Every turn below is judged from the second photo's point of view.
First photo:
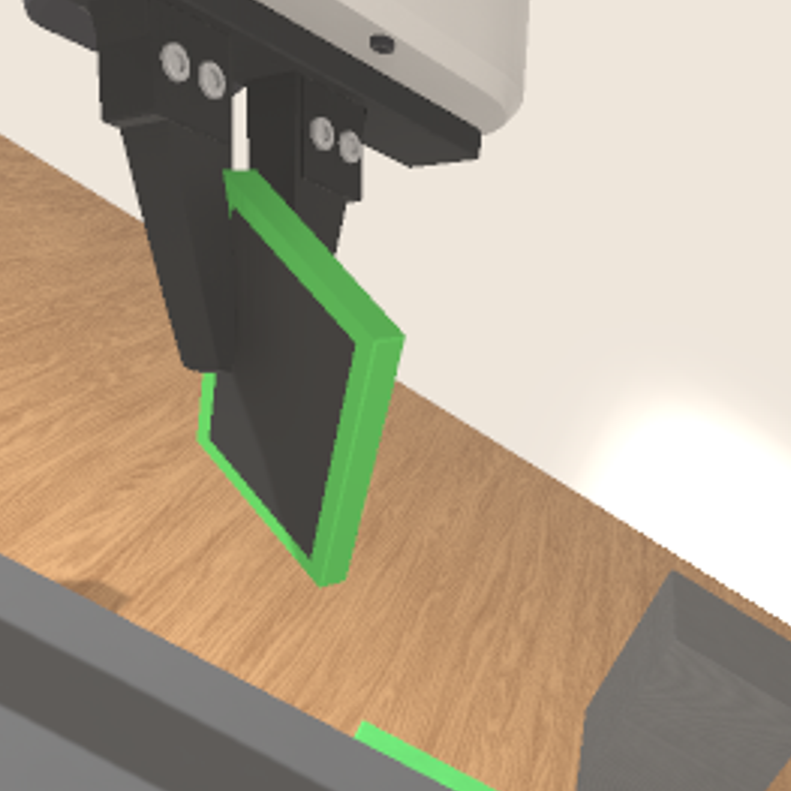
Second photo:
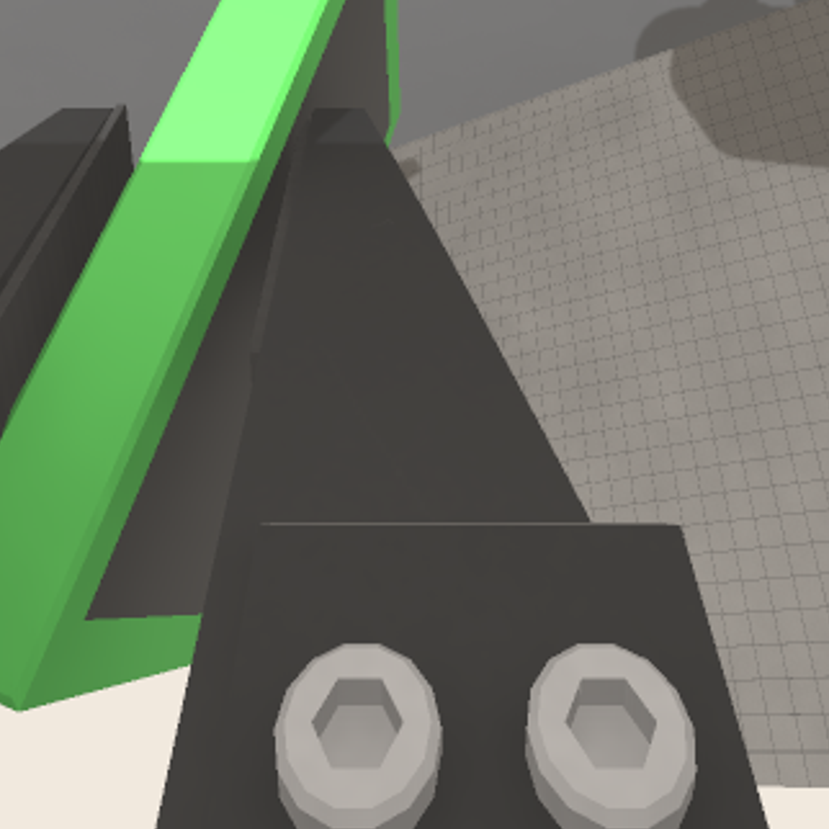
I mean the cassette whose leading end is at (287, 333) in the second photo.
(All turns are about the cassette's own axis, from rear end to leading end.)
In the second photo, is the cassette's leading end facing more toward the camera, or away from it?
away
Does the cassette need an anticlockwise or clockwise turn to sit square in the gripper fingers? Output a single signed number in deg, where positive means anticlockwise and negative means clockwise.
+17
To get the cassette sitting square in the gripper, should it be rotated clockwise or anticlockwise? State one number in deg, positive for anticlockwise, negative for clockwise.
+17
